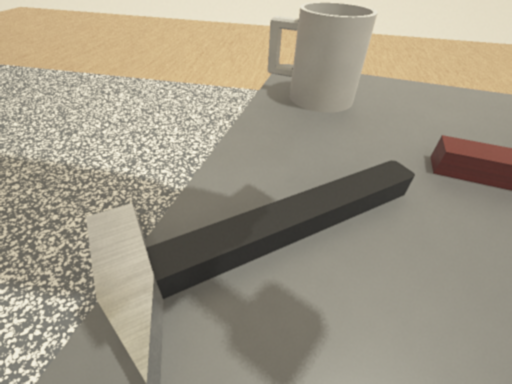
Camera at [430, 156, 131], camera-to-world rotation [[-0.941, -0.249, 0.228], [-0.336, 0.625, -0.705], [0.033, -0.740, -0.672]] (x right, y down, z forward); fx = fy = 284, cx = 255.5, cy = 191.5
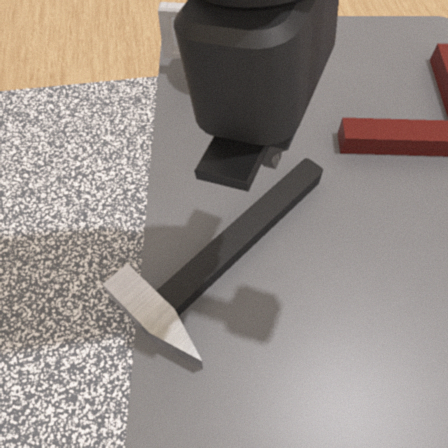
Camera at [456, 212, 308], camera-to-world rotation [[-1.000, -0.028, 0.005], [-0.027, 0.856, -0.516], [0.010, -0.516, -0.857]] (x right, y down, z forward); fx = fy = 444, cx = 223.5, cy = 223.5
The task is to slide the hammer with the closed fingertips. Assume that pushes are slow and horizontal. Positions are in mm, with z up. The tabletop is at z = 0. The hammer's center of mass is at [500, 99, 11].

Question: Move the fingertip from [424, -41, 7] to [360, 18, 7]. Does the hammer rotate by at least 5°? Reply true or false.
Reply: true
